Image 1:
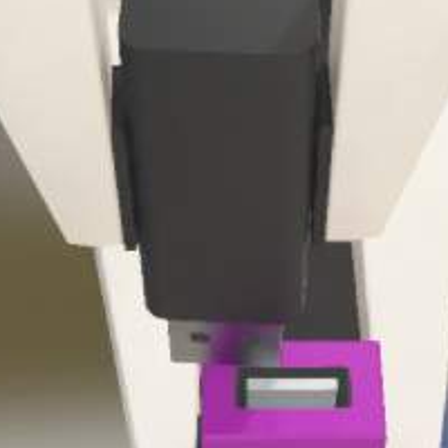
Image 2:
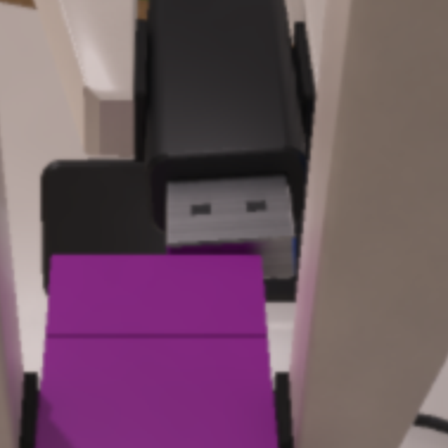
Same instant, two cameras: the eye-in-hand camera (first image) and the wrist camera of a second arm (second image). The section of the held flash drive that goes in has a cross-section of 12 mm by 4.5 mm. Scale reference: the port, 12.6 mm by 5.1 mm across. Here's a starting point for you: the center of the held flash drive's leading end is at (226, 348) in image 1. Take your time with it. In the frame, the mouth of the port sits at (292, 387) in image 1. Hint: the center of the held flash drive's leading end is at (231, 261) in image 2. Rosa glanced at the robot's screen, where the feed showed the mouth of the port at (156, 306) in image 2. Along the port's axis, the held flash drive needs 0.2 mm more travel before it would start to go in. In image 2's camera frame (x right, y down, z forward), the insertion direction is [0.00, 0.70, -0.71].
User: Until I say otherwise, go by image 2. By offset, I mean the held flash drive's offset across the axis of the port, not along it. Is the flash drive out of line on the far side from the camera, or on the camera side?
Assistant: On the camera side, 4.6 mm.

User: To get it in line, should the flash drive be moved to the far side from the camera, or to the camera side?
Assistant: To the far side from the camera, 4.6 mm.

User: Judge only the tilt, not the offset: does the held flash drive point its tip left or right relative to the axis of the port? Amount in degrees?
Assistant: 0°

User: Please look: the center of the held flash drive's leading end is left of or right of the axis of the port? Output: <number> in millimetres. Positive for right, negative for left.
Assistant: +7.3

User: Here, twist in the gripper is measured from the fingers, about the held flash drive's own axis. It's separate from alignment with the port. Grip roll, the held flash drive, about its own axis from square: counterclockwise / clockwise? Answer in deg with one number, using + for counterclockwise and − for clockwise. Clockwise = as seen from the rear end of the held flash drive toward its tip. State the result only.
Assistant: -5

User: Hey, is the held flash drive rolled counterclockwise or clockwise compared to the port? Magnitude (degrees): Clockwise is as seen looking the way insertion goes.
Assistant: 4° clockwise

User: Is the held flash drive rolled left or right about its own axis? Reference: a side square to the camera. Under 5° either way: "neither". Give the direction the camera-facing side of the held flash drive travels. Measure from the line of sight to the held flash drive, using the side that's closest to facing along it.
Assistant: neither
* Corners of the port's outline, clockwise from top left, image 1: (233, 367), (350, 366), (352, 408), (234, 409)
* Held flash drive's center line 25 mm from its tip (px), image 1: (223, 212)
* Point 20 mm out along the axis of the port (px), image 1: (298, 284)
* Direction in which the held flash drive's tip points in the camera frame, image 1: [0.01, 0.56, 0.83]
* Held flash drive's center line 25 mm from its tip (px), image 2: (223, 128)
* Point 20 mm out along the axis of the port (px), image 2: (156, 196)
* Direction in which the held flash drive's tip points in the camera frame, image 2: [0.00, 0.70, -0.71]
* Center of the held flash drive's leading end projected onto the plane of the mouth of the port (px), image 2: (231, 262)
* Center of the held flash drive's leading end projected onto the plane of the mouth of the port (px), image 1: (226, 349)
